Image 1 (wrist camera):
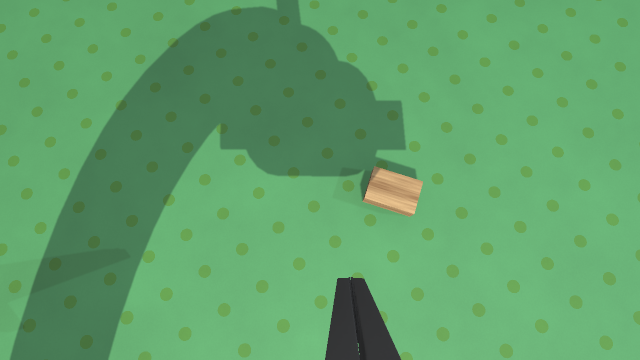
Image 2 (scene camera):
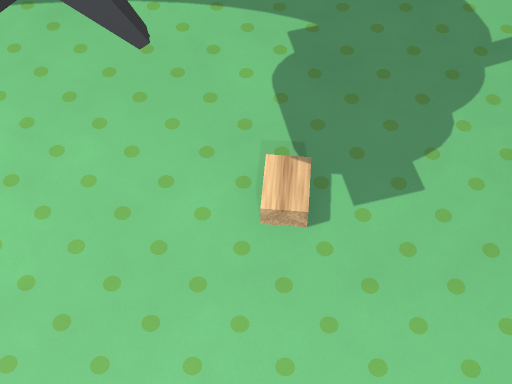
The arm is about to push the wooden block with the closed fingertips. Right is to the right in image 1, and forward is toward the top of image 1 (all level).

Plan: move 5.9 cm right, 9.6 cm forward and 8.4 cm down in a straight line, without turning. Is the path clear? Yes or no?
No
